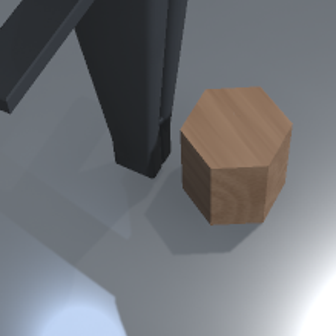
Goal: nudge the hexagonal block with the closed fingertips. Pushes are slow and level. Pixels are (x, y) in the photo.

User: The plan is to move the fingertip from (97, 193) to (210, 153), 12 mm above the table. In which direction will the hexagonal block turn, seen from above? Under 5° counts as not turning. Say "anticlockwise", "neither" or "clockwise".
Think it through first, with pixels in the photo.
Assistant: In the photo, it goes mostly right.
The center of mass is at (234, 157). Projected to the push's height, it's at (234, 168).
The push's line passes above the center of mass.
Pushing right, above the center of mass, turns it clockwise.
Answer: clockwise
